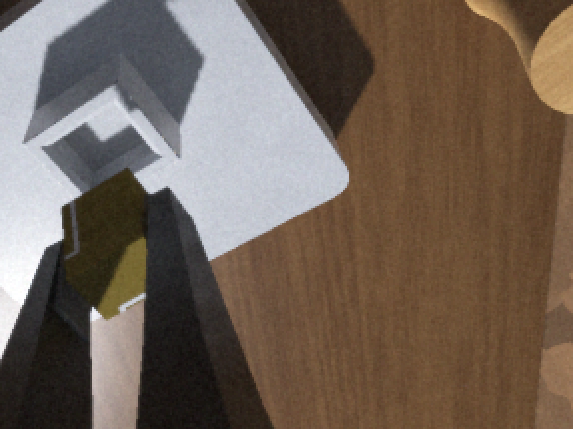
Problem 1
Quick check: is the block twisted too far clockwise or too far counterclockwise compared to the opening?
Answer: clockwise

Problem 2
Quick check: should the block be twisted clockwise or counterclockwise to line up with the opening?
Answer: counterclockwise

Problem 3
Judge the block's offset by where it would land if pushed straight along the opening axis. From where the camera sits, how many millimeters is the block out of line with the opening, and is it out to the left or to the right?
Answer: 5 mm, to the right

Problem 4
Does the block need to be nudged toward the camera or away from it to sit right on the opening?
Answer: Toward it

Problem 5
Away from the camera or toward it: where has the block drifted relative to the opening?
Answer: Away from it

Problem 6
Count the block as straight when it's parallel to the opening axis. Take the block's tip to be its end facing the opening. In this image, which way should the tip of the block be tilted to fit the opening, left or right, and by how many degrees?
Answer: Right, 10.0 degrees
